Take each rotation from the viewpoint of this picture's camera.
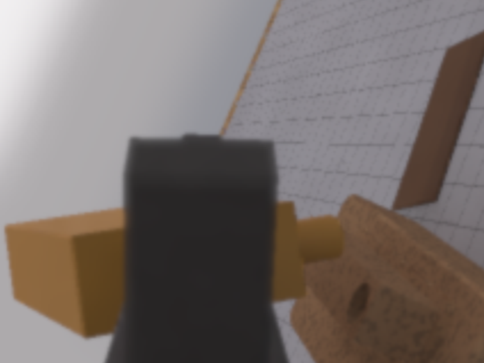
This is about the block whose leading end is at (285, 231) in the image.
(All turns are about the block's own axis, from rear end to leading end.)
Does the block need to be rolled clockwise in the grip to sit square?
yes
